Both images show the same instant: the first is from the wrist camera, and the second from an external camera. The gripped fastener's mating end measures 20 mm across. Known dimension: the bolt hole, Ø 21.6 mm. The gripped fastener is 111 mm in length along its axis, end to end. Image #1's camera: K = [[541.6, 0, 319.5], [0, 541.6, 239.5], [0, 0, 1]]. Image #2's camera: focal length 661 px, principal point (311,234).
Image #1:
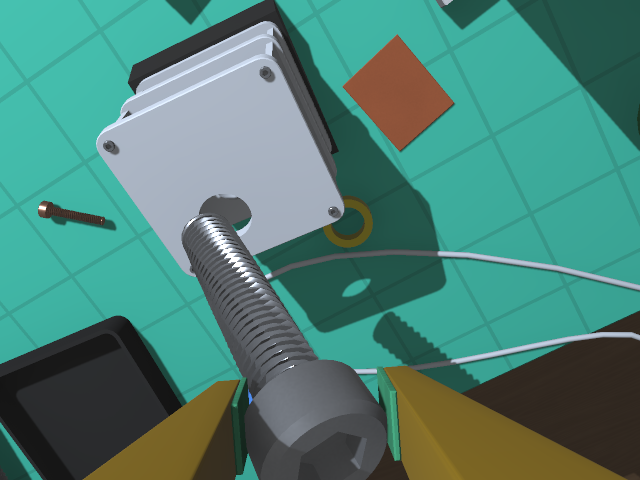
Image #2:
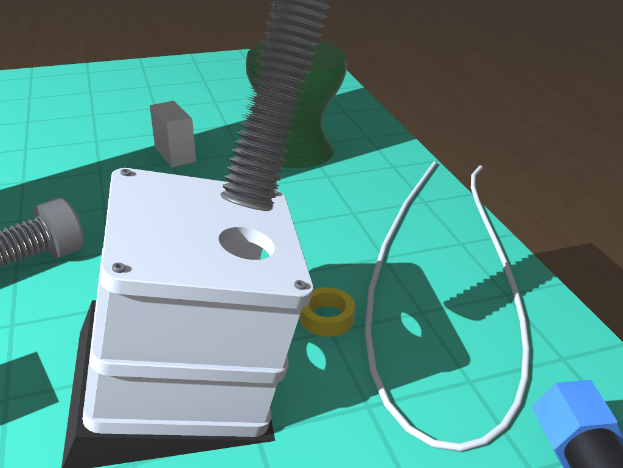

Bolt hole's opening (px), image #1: (225,217)
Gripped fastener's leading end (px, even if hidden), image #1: (206,235)
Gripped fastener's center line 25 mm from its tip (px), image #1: (224,267)
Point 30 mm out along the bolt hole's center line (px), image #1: (218,257)
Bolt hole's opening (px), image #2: (246,242)
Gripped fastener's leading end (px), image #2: (246,203)
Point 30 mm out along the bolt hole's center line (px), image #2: (264,173)
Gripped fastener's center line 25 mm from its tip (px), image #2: (264,135)
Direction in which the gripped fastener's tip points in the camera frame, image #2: [-0.28, 0.95, 0.17]
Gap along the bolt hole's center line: 19.1 mm
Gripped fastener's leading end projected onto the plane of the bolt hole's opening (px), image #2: (235,246)
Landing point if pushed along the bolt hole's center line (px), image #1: (212,211)
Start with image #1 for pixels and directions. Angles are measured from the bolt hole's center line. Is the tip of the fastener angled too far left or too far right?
Too far left
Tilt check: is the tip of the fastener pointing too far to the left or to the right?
left
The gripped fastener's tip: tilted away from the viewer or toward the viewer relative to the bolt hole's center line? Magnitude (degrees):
7° away
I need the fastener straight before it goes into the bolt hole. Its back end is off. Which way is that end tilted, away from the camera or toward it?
Toward the camera.
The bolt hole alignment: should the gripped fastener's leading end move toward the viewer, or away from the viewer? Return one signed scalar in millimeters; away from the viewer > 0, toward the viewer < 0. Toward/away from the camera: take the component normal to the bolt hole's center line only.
1.5
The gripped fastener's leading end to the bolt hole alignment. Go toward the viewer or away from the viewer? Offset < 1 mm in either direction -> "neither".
Away
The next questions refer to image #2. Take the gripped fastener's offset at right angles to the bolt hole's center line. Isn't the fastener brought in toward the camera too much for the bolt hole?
Yes
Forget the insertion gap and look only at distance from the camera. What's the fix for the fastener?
Move it away from the camera.
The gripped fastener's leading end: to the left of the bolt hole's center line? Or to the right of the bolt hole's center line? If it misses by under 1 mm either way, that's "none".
Left
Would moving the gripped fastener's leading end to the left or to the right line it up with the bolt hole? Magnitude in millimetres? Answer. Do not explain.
3.8 mm right
